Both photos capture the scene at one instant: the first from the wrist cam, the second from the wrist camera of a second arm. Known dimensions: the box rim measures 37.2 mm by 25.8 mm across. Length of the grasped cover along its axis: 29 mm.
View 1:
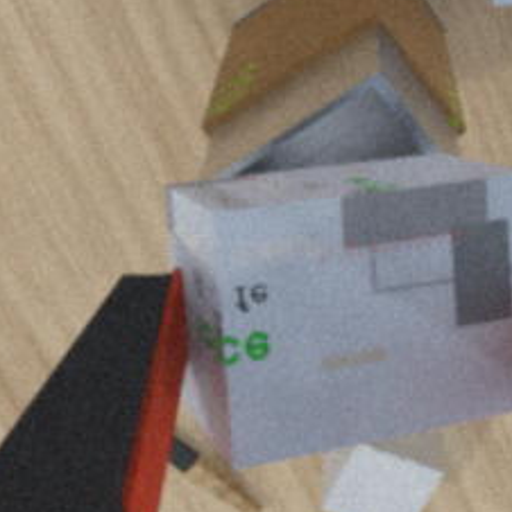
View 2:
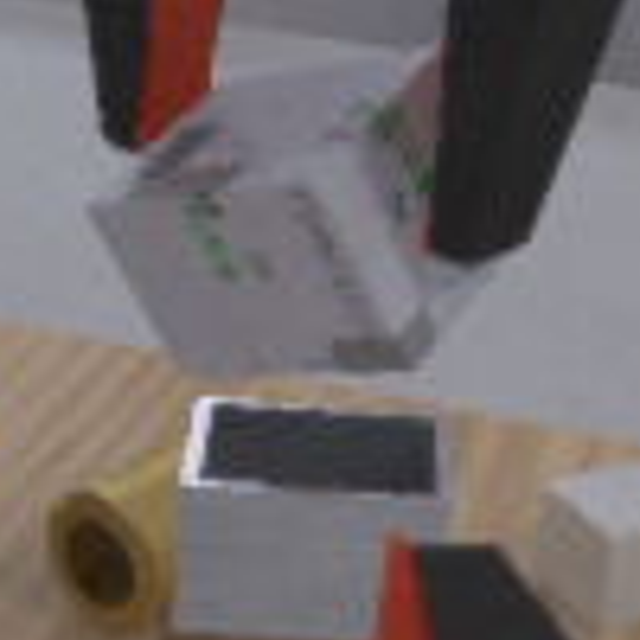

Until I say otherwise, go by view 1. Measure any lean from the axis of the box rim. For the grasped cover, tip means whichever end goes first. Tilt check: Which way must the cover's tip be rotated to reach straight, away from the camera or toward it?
The tip must be rotated 21° toward the camera.
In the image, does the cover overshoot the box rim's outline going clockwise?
Yes.
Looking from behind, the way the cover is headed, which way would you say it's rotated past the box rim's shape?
Clockwise.
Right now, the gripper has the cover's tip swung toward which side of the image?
Left
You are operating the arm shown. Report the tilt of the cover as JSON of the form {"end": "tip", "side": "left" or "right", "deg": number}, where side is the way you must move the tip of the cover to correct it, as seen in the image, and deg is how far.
{"end": "tip", "side": "right", "deg": 20}
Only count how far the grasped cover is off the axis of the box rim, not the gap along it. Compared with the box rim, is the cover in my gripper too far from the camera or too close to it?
It's too far from the camera.
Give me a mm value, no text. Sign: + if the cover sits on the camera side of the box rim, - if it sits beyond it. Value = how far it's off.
-2.8
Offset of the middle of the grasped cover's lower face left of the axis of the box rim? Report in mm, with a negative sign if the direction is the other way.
1.9
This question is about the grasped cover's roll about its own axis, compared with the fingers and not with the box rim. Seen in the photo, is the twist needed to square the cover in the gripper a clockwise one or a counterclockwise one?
It's a clockwise twist.
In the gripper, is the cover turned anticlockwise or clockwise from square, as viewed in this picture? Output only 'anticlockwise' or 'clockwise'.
anticlockwise
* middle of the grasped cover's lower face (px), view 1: (313, 272)
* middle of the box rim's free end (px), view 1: (330, 189)
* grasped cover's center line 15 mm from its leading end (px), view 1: (349, 292)
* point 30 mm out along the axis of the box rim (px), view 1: (326, 285)
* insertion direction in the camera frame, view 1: [0.01, -0.40, 0.92]
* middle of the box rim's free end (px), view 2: (320, 448)
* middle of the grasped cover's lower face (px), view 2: (354, 305)
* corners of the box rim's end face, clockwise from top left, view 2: (198, 396), (451, 415), (453, 504), (179, 484)
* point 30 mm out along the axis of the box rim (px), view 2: (334, 252)
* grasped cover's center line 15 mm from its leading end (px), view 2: (306, 215)
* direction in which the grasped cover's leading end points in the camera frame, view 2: [0.50, 0.81, 0.31]
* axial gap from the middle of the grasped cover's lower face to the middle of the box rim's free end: 21.9 mm
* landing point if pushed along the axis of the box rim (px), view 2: (344, 447)
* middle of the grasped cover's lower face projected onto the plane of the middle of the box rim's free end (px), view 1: (318, 203)
